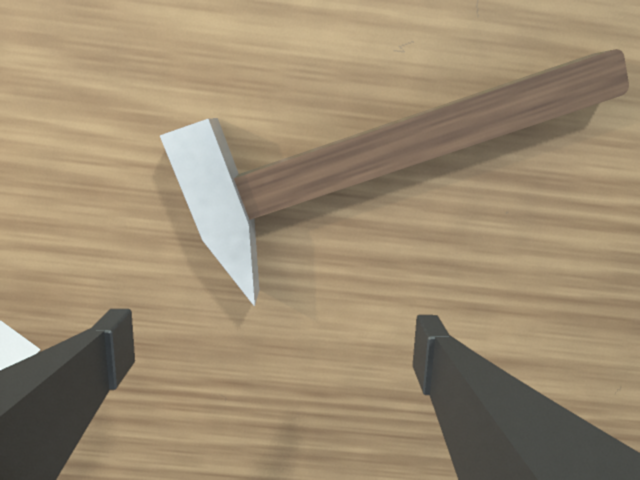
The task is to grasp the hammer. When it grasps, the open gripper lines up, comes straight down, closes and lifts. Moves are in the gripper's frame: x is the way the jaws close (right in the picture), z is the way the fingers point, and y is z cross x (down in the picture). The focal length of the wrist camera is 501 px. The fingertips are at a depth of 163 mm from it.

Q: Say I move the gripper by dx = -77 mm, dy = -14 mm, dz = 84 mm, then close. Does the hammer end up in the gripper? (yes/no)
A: no

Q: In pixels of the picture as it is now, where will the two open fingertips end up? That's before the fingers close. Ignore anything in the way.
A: (29, 227) and (221, 232)

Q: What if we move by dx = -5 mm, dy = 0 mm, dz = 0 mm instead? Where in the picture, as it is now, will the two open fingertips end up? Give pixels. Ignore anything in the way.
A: (116, 335) and (397, 340)

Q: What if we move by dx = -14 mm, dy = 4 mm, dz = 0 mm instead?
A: (90, 345) and (370, 350)

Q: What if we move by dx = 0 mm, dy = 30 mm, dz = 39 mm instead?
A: (170, 361) and (390, 365)

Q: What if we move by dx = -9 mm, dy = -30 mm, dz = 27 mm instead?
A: (127, 227) and (379, 233)

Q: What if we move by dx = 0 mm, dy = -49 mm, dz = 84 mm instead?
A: (189, 158) and (386, 163)

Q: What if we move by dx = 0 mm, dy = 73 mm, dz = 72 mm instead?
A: (192, 406) and (374, 409)

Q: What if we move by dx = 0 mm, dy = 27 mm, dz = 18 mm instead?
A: (155, 380) and (398, 384)
